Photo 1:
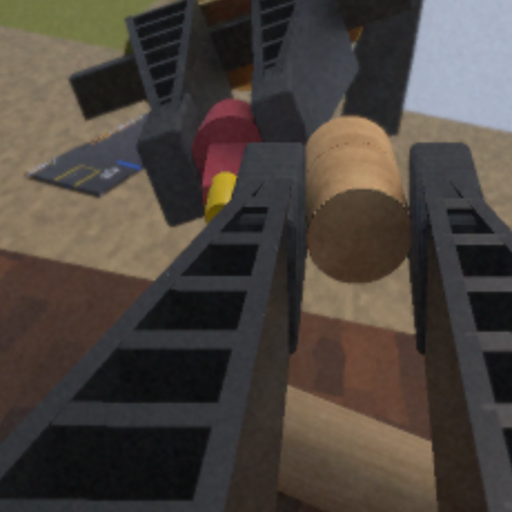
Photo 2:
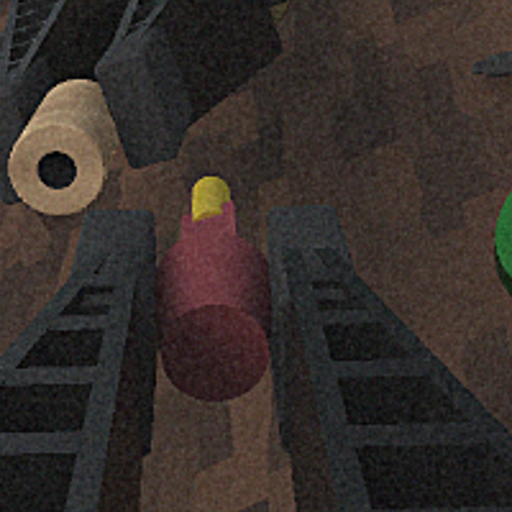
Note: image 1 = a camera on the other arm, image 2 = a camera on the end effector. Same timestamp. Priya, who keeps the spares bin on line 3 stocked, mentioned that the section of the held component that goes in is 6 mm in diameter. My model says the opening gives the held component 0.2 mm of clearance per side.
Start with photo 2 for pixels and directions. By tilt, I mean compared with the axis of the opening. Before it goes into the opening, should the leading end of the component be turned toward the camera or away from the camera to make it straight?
away
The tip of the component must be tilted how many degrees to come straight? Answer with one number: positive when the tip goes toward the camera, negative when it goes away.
-2°
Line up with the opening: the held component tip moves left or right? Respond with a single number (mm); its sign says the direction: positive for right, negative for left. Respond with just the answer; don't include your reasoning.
-25.5
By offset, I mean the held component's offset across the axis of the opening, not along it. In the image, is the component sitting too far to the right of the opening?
Yes
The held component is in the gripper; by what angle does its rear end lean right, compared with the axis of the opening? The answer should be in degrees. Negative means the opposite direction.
3
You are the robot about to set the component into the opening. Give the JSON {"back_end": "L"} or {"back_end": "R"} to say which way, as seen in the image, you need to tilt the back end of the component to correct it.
{"back_end": "L"}
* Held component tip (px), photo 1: [221, 218]
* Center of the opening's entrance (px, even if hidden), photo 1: [348, 157]
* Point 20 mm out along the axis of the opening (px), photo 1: [340, 108]
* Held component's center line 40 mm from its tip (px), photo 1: [232, 127]
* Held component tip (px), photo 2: [211, 192]
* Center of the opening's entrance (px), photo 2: [56, 170]
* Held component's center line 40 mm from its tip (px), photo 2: [214, 347]
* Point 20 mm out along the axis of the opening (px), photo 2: [30, 226]
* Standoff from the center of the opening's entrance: 0.5 mm
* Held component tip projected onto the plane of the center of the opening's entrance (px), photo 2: [211, 191]
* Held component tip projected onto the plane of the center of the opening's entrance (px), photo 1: [221, 219]
